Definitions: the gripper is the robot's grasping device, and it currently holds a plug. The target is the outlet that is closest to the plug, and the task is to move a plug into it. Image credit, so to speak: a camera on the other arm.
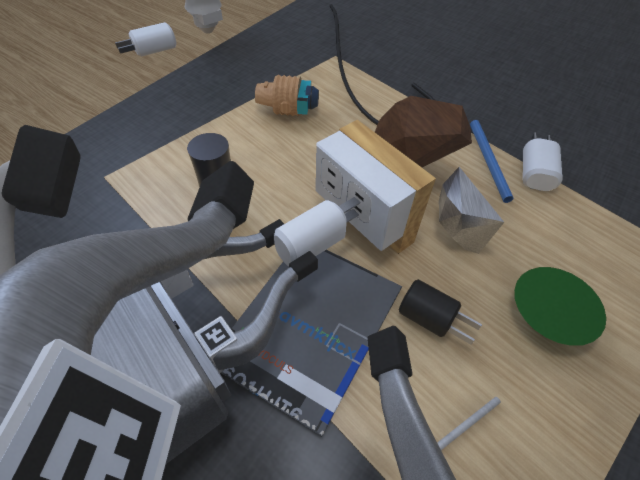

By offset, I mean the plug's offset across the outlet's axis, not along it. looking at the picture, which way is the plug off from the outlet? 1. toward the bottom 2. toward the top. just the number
1
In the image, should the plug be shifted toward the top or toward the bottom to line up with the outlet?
Toward the top
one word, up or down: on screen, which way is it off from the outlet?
down
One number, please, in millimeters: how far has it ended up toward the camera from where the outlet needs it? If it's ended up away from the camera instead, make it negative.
-2.5 mm
